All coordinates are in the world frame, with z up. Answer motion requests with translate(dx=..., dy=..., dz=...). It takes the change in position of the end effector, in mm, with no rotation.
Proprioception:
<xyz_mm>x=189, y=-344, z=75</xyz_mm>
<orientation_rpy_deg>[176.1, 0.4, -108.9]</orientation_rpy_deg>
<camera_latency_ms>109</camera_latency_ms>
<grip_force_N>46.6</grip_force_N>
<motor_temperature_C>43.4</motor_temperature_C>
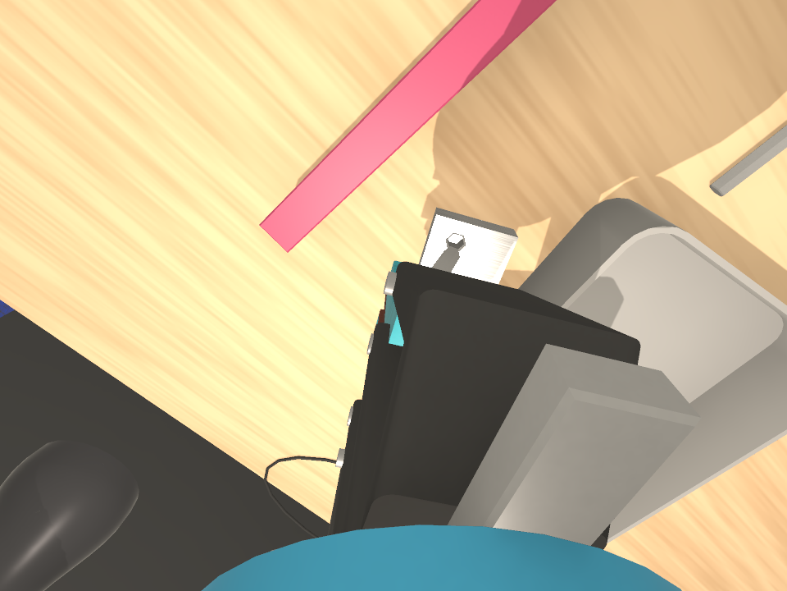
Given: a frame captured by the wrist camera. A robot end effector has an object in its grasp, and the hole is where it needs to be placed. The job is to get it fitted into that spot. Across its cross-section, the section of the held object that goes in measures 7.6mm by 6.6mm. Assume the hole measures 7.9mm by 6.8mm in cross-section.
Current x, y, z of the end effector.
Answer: x=189, y=-344, z=75
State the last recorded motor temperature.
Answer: 43.4 C
